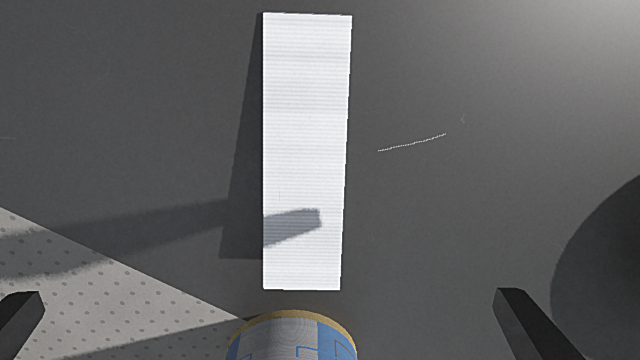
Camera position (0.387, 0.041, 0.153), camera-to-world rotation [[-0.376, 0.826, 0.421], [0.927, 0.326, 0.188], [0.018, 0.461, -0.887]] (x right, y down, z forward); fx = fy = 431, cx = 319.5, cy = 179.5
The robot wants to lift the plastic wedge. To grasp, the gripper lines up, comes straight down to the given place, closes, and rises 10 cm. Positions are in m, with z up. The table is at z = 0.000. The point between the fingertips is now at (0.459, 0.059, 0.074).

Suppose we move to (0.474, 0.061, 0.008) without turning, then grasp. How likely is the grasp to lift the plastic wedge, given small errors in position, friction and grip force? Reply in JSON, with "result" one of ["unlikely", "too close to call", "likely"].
{"result": "likely"}

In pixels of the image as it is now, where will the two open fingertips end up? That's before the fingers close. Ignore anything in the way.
(139, 208) and (416, 207)
